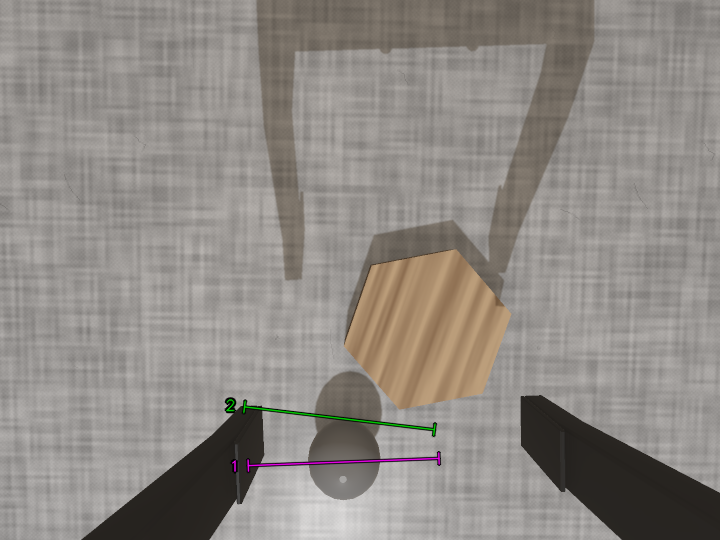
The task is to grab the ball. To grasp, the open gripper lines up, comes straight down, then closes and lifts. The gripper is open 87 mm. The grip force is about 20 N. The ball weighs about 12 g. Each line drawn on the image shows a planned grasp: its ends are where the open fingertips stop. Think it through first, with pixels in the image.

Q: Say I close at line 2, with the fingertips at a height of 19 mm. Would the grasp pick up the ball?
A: Open fingertips: (244, 406) and (434, 429)
Way in: clear.
The fingers overlap it by 10 mm from their tips.
They meet a corner or a slope.
That's too steep for friction to hold.
Answer: No.
